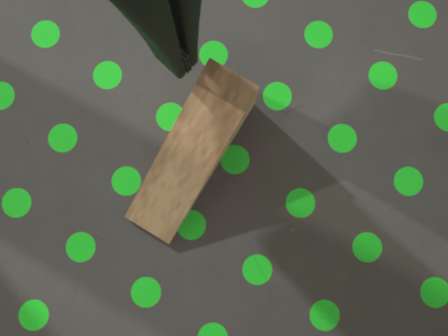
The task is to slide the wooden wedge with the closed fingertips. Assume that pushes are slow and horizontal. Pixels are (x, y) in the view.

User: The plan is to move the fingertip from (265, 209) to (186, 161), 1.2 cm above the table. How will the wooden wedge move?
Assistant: It slides, and turns clockwise by about 30° (seen from above).
